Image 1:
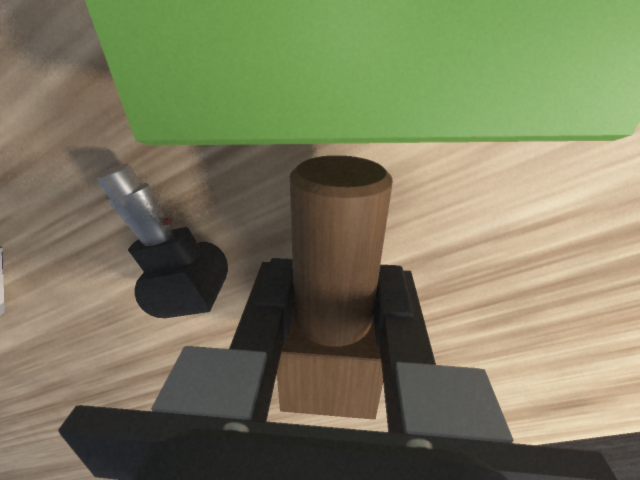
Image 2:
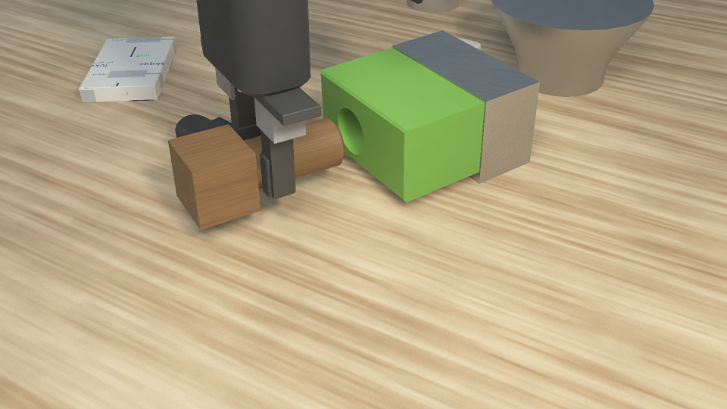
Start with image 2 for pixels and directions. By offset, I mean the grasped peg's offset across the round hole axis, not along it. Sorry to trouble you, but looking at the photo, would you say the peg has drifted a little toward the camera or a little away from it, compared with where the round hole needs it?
toward
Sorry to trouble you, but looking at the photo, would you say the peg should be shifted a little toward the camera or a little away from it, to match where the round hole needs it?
away
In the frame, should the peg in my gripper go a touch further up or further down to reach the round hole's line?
up
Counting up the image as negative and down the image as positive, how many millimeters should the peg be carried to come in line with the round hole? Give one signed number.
-2.1 mm
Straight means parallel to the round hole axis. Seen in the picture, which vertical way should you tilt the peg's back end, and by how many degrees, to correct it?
Down, 3°
